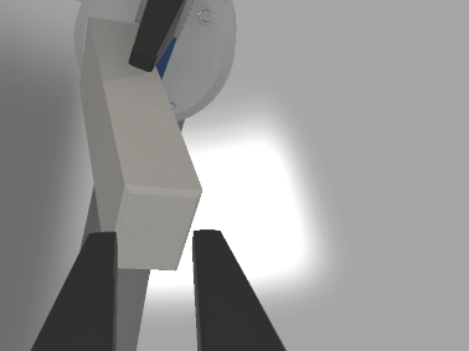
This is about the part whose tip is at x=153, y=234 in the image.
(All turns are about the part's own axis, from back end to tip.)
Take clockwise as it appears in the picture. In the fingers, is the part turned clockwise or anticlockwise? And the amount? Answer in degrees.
Anticlockwise, 7.6°

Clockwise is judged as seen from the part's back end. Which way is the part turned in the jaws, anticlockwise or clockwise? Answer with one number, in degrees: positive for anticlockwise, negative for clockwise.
-7.6

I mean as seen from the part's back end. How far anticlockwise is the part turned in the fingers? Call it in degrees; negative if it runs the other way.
-7.6
